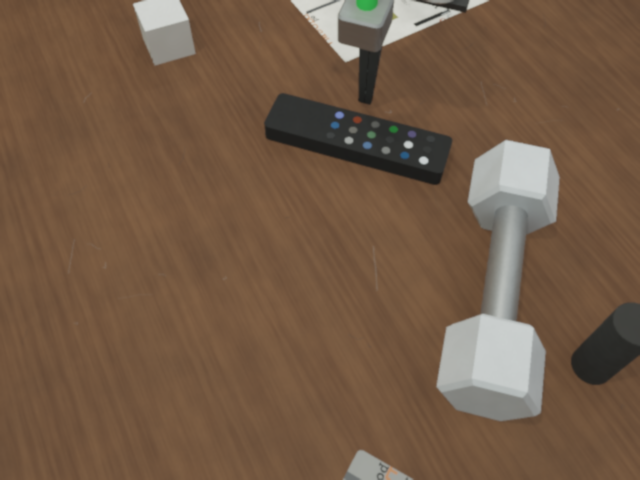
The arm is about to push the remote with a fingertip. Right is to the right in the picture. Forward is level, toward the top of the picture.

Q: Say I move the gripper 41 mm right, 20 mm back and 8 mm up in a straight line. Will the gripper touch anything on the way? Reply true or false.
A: false
